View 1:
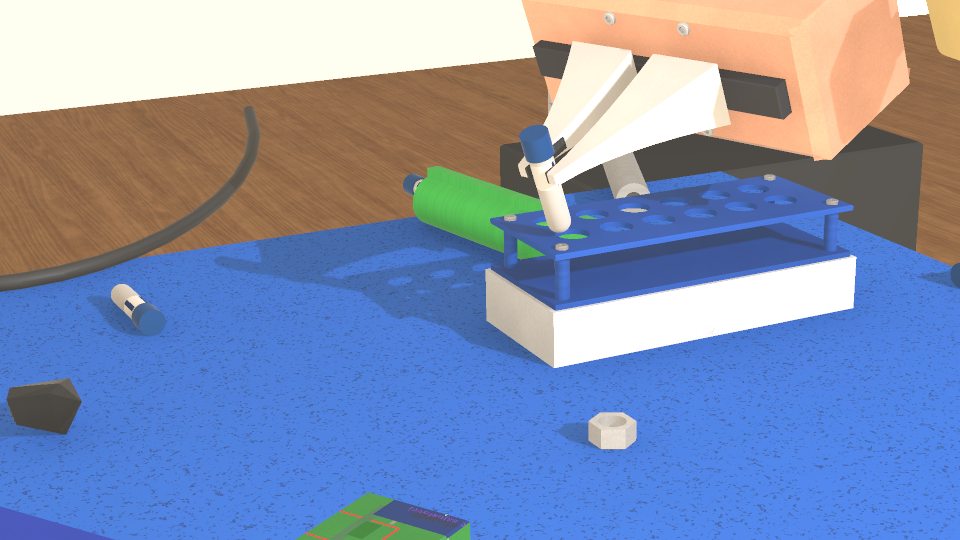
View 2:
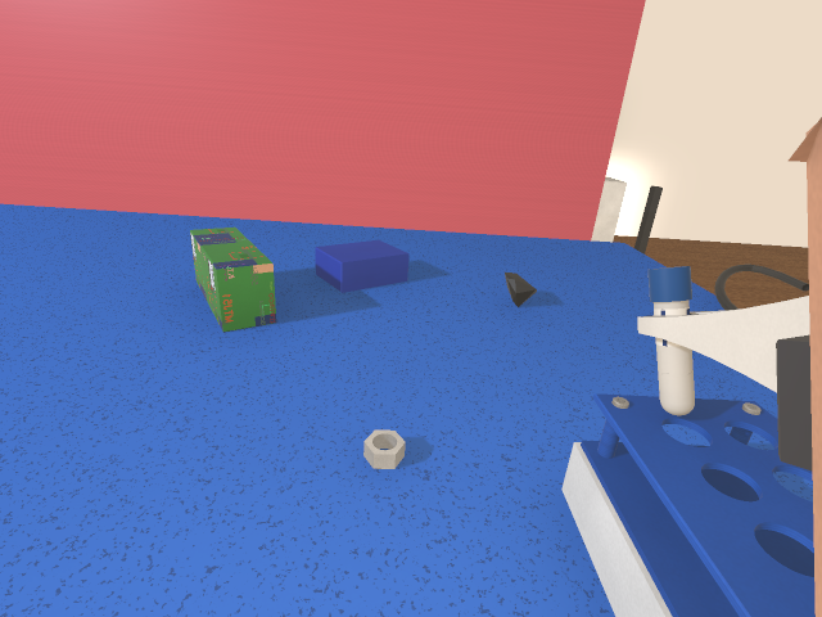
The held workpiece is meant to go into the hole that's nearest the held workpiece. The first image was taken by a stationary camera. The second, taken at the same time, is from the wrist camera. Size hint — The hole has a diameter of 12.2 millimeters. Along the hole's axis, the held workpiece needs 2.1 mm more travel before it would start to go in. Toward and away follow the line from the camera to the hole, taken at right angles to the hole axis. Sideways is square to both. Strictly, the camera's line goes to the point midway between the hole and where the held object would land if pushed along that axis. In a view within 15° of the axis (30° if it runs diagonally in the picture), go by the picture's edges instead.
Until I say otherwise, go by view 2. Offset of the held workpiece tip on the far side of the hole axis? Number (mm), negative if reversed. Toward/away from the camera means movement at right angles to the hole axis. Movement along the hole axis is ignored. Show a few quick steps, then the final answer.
View 2: leading end at (678, 414), hole at (686, 432)
View 1: leading end at (561, 230), hole at (573, 233)
Let g be the gap along the axis, d the offset away from view 2's camera, and s the offset to the right in view 2
s ≈ -3.3 mm
In view 2 it looks 3.6 mm out along the axis: 0.87 g + 0.5 d + 0.01 s = 3.6
In view 1 it looks -4.0 mm across the axis (right is positive): -0.98 d + 0.18 s = -4.0
Solving: g = 2.2 mm, d = 3.5 mm
So: +3.5

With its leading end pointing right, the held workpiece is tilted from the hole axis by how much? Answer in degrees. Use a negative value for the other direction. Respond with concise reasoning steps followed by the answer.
Leading end at (678, 414)
30 mm back along its center line: (671, 307)
If it were straight, that would be at (713, 316)
The difference has a component of 44.1 px left
At about 4.42 px/mm, that's 44.1 / 4.42 = 10.0 mm
Its rear end leans asin(10.0 / 30) = 19° that way, so its leading end points right
So: +19

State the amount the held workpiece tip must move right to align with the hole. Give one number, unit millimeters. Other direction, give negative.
+3.3

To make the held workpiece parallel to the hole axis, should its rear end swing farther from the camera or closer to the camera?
closer
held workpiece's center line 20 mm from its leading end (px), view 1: (548, 183)
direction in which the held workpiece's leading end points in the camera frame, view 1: [0.26, 0.78, 0.56]
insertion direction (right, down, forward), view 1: [0.02, 0.95, 0.32]
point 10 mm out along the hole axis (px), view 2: (698, 401)
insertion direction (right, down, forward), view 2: [-0.06, 0.92, 0.39]
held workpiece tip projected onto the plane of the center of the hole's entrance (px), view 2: (675, 420)
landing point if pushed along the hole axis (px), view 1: (561, 236)
